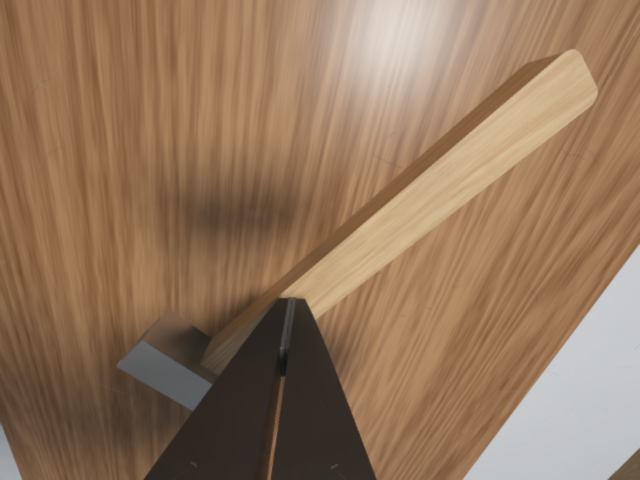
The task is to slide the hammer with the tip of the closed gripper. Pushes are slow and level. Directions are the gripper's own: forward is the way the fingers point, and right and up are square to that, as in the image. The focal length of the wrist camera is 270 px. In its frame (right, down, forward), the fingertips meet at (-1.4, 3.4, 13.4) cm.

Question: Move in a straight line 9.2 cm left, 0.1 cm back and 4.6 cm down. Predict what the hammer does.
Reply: It slides, and turns counterclockwise by about 35° (seen from above).

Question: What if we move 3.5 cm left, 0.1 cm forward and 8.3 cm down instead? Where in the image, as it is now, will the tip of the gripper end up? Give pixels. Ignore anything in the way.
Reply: (237, 414)

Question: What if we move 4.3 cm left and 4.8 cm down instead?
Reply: (216, 375)

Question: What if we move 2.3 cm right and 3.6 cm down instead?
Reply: (335, 363)

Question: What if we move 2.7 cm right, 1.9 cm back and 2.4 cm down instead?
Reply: (346, 379)
